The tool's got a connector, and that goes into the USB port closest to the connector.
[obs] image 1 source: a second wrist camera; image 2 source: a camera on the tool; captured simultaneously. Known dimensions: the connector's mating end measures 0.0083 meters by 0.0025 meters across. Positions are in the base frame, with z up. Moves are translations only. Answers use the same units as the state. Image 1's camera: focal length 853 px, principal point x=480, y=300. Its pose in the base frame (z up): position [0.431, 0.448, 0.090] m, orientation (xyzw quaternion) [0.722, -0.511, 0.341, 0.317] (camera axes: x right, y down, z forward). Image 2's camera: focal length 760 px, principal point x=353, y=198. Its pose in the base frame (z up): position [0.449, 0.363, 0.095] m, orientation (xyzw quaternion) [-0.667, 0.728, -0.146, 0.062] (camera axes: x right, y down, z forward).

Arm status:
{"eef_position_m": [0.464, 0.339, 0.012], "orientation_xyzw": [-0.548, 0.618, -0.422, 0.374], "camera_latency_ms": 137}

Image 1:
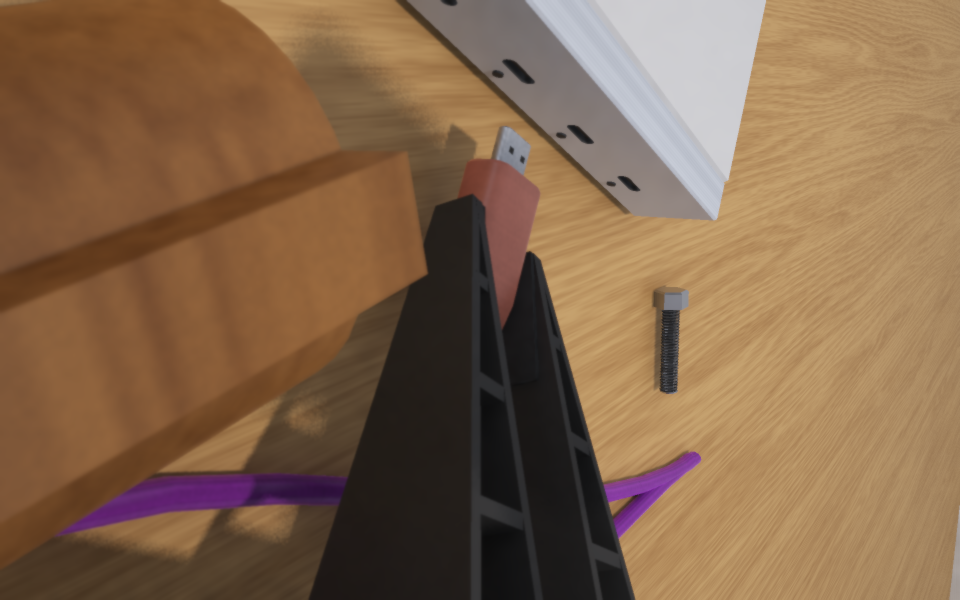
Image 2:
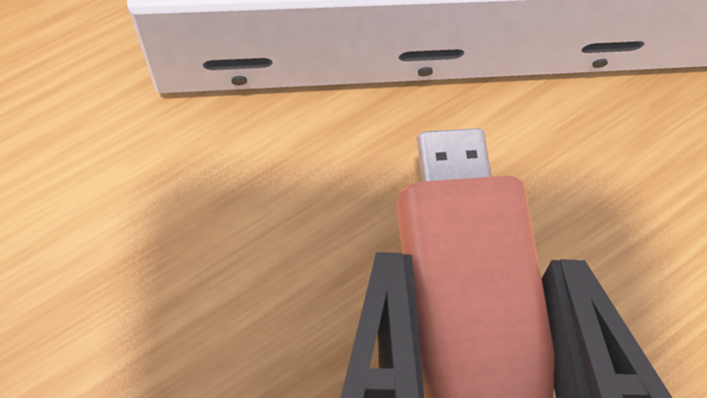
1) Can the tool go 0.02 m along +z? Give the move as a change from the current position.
[0.000, 0.000, 0.020]
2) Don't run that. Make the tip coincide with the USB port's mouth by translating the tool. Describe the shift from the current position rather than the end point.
[0.012, 0.000, -0.003]
